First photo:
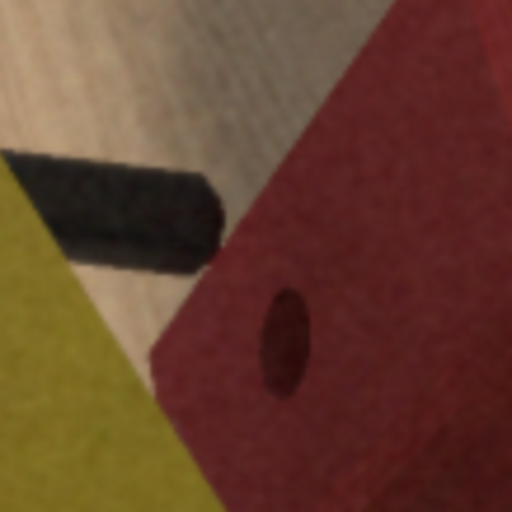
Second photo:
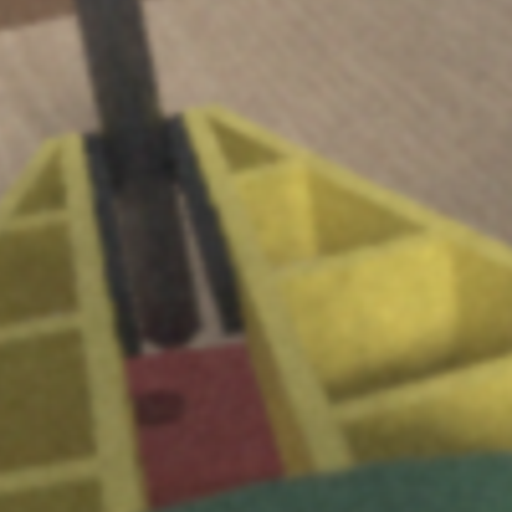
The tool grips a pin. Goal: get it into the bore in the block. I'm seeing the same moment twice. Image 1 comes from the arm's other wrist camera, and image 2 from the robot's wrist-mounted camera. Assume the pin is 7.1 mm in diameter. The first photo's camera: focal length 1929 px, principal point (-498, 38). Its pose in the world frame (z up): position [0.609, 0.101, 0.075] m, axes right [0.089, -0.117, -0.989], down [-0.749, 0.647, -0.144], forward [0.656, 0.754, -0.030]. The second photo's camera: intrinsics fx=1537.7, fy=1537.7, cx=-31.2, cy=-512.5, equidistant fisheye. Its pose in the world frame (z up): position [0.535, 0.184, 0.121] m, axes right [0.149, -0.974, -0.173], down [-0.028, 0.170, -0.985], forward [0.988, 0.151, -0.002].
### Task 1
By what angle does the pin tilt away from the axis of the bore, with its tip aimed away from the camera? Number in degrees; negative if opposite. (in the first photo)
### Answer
-1
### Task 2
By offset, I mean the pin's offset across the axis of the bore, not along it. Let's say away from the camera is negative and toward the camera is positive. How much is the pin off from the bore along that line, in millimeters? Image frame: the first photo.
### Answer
-2.0 mm
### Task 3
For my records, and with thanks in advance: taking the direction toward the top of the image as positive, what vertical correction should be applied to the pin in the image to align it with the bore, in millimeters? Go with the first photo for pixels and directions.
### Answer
-7.0 mm
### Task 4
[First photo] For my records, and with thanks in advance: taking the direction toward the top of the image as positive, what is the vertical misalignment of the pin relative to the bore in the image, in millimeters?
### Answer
+7.0 mm
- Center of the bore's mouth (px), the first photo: (284, 343)
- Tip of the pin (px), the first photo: (210, 227)
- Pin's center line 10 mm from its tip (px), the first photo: (62, 209)
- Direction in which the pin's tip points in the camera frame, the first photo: [0.99, 0.12, 0.01]
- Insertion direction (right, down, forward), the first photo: [0.99, 0.14, 0.03]
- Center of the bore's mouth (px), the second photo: (154, 408)
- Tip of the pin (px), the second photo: (174, 338)
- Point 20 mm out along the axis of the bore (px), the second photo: (130, 262)
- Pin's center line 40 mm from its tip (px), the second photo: (112, 29)
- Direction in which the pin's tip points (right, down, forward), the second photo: [0.20, 0.98, 0.00]
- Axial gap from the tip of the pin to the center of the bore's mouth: 4.9 mm
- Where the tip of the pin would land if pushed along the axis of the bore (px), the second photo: (179, 372)
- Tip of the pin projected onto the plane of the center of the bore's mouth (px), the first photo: (283, 237)
